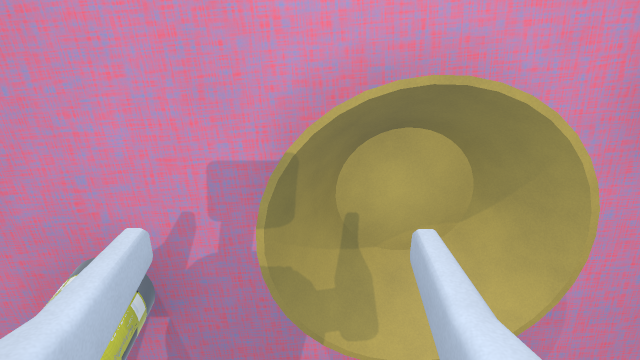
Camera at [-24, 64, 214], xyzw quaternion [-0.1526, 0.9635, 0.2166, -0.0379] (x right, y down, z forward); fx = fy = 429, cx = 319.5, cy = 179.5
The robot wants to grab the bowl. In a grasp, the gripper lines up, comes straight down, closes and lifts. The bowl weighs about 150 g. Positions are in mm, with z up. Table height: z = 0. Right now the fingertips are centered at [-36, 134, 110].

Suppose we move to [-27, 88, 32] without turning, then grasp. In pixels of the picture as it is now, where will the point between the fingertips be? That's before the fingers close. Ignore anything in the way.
[305, 41]

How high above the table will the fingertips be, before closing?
32 mm

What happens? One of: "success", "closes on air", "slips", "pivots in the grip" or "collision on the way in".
closes on air
